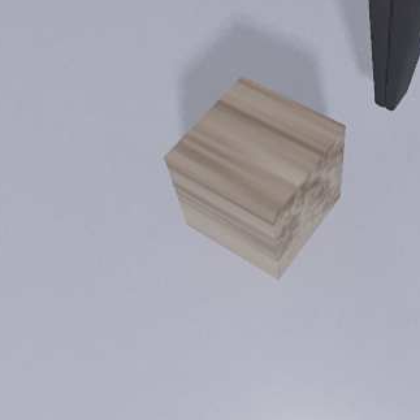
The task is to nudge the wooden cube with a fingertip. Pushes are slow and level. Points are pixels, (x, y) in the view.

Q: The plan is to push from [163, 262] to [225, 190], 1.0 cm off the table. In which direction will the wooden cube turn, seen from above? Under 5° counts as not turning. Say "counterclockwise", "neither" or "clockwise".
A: clockwise
